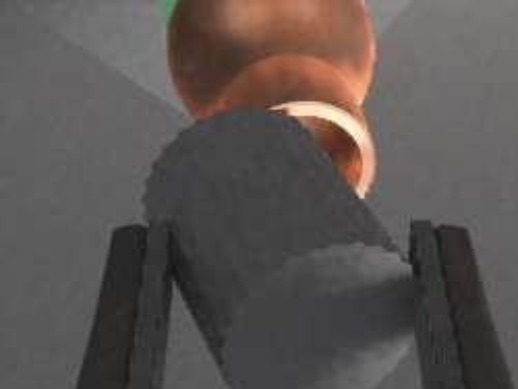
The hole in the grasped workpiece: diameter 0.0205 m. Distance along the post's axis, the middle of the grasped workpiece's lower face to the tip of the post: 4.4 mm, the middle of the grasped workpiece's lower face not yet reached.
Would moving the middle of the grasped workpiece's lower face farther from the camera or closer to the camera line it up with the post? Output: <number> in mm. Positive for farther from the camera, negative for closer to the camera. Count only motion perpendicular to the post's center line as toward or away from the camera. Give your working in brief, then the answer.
Leading end at (233, 188), post at (300, 170)
Gap along the axis ≈ 4.4 mm
Pushed straight on, it lands at (230, 170)
Its miss has a component of 14.2 px closer to the camera
Scale that way ≈ 6.58 px/mm
Offset = 14.2 / 6.58 = 2.2 mm
Answer: 2.2
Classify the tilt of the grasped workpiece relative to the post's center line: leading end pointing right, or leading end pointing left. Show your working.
Leading end at (233, 188)
20 mm back along its center line: (291, 281)
If it were straight, that would be at (249, 281)
The difference has a component of 41.6 px right
At about 8.76 px/mm, that's 41.6 / 8.76 = 4.7 mm
Its back end leans asin(4.7 / 20) = 14° that way, so its leading end points left
Answer: Left
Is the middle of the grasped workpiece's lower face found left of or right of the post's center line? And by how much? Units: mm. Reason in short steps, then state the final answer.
Leading end at (233, 188), post at (300, 170)
Gap along the axis ≈ 4.4 mm
Pushed straight on, it lands at (230, 170)
Its miss has a component of 68.1 px left
Scale that way ≈ 7.75 px/mm
Offset = 68.1 / 7.75 = 8.8 mm
Answer: 8.8 mm left
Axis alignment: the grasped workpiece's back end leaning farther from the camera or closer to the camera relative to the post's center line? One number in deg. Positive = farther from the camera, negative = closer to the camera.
5
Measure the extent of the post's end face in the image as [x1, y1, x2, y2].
[223, 102, 375, 234]
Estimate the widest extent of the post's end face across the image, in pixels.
153
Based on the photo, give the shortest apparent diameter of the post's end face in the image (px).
129
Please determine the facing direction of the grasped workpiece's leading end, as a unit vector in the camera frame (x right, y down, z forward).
[-0.35, -0.54, 0.77]
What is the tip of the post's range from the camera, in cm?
17.6 cm
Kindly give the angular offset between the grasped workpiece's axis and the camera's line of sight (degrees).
39
